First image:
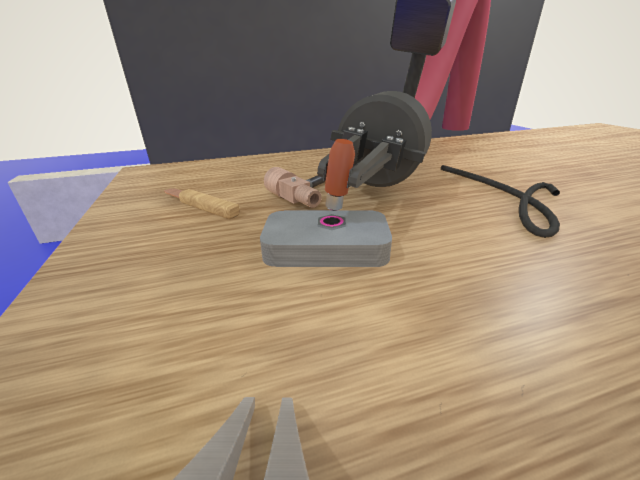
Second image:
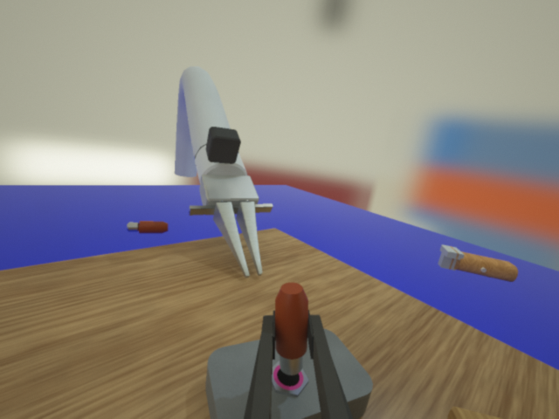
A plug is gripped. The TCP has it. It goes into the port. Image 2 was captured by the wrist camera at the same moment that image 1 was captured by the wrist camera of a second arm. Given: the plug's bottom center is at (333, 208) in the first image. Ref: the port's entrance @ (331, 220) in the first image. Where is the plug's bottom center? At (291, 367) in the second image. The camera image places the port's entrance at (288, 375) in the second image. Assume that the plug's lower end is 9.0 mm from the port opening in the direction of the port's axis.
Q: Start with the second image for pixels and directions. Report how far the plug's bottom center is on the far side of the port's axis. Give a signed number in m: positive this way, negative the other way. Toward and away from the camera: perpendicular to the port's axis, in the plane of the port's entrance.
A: -0.0031
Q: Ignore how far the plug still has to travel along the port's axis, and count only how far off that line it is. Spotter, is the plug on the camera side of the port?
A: Yes
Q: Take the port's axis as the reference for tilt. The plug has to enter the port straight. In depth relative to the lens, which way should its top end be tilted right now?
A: Away from the lens
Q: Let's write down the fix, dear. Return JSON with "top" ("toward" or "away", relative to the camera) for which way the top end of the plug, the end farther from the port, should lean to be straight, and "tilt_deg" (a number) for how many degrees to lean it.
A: {"top": "away", "tilt_deg": 1.8}
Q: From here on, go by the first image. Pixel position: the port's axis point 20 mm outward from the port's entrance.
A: (331, 195)
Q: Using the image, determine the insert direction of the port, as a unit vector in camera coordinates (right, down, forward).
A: [0.02, 0.87, 0.50]
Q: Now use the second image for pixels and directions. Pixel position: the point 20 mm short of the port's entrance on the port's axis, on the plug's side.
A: (294, 346)
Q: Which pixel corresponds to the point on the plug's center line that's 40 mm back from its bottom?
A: (291, 303)
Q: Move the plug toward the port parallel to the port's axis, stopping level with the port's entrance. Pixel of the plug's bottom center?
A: (288, 380)
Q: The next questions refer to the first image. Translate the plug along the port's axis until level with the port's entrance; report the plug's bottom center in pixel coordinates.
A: (333, 219)
